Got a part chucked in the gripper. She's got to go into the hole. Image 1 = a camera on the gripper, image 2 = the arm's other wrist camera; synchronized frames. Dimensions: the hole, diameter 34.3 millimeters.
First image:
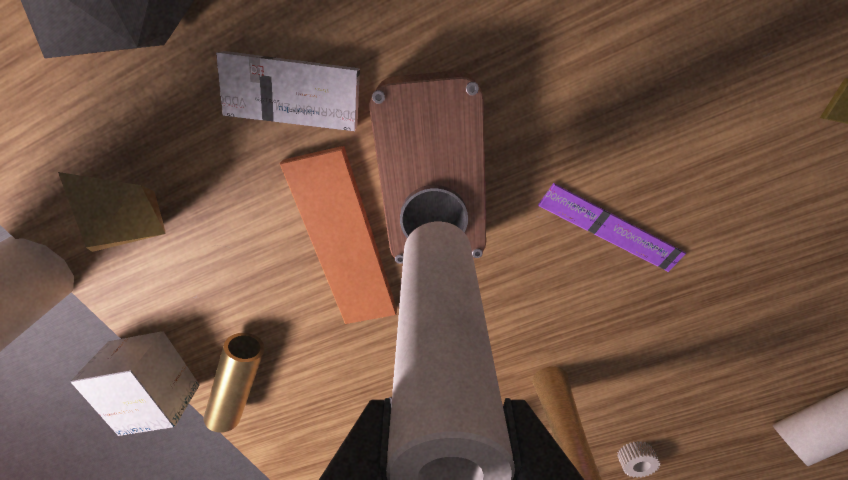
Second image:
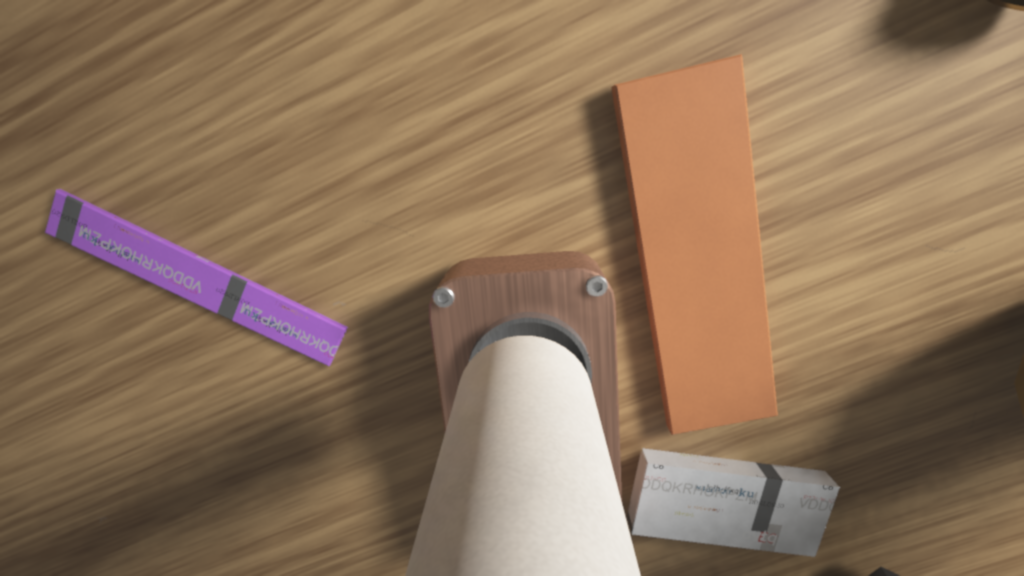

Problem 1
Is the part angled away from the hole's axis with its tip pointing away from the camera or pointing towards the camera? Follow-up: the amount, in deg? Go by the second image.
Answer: 0°
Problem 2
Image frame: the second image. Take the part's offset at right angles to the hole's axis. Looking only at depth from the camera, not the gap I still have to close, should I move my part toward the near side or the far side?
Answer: Toward the far side.
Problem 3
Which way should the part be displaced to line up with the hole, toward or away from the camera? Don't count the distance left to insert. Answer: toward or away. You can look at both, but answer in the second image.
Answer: away
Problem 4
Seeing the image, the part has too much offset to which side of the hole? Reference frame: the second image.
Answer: The left
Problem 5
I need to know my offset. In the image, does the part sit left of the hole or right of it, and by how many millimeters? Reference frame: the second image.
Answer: Left of it, 1 mm
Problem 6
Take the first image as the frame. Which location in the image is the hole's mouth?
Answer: (433, 220)
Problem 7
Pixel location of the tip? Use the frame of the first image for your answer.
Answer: (437, 251)
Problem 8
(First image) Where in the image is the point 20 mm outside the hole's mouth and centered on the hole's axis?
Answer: (434, 237)
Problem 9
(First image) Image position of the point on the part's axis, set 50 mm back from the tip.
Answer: (441, 315)
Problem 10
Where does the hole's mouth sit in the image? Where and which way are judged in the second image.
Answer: (529, 376)
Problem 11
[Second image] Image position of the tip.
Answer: (524, 398)
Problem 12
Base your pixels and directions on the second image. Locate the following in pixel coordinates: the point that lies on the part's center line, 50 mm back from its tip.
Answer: (523, 550)
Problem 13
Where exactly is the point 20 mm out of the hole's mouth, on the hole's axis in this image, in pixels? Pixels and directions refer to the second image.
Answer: (529, 410)
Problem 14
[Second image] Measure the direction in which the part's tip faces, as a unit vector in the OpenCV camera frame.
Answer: [0.03, -0.27, 0.96]
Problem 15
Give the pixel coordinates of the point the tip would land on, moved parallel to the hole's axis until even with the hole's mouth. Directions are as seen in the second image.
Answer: (525, 359)
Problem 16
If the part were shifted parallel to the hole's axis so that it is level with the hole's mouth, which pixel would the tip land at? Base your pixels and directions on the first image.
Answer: (436, 229)
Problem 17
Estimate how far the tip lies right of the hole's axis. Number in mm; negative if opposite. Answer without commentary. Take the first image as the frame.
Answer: 1
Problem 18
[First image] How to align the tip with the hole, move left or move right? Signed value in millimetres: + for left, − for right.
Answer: 1
